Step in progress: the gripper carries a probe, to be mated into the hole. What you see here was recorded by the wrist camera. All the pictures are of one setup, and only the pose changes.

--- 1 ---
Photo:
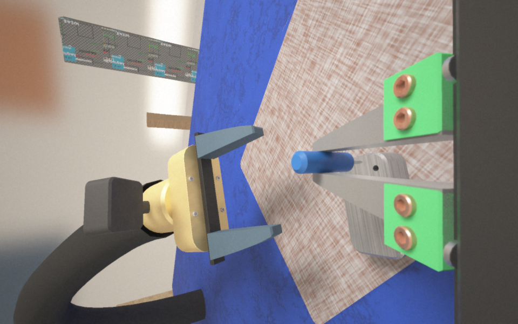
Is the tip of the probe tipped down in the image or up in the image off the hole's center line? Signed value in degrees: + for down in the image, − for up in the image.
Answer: 0
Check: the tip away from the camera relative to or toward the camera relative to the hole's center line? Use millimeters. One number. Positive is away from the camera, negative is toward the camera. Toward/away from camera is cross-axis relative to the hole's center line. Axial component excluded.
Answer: 0
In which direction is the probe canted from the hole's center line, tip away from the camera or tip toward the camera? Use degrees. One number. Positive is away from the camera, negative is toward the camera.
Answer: +4

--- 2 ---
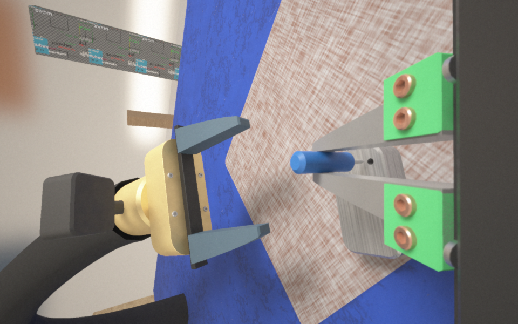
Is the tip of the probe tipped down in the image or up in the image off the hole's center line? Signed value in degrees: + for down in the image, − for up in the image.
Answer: 0
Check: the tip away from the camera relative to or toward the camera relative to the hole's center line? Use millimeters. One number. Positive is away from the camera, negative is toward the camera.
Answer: +3
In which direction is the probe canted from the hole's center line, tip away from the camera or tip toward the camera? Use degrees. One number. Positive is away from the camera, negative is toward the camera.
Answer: -2
